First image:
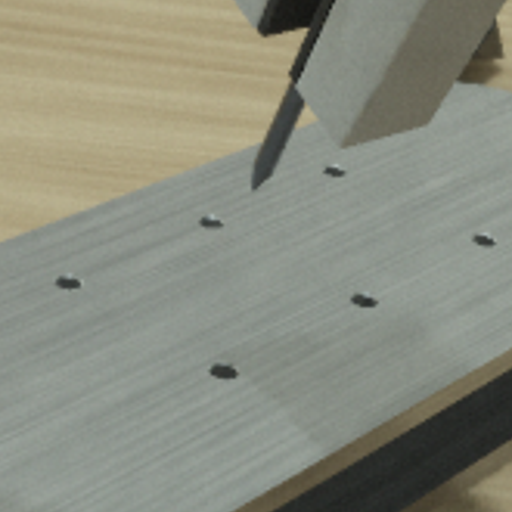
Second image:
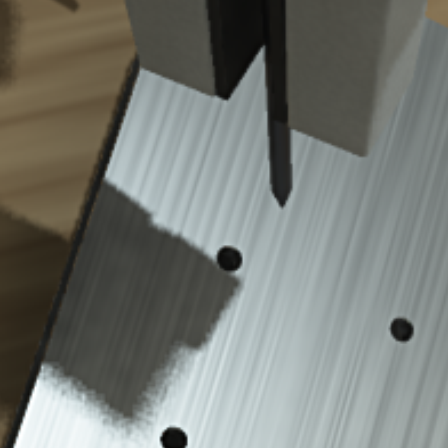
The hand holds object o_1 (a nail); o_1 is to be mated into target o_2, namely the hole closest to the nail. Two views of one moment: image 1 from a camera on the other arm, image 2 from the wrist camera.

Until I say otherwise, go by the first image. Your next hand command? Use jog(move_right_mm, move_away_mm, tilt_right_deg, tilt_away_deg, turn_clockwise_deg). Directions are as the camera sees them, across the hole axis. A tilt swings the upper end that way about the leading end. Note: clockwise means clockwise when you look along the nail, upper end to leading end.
jog(-1.1, -0.8, -12, 22, 0)
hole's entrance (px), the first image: (224, 370)
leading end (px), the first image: (253, 189)
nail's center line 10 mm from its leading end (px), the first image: (277, 137)
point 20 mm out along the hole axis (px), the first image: (239, 234)
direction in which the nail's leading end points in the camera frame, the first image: [-0.27, 0.64, 0.72]
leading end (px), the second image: (282, 207)
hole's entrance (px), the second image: (229, 258)
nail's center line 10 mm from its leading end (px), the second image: (280, 159)
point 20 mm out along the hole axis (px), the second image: (272, 214)
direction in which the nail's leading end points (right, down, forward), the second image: [-0.02, 0.36, 0.93]
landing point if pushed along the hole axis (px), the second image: (225, 265)
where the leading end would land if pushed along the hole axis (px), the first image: (232, 368)

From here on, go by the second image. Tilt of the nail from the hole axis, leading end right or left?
right

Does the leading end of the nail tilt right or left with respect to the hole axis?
right

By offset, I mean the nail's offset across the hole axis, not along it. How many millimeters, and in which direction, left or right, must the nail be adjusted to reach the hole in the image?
1 mm, right

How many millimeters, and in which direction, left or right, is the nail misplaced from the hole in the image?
1 mm, left
